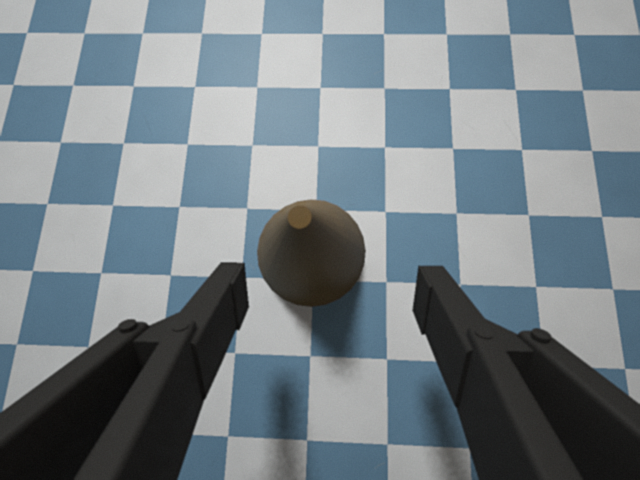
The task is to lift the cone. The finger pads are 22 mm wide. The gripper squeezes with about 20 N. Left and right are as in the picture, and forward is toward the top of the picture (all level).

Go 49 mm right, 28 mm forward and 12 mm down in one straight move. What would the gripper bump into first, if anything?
The cone
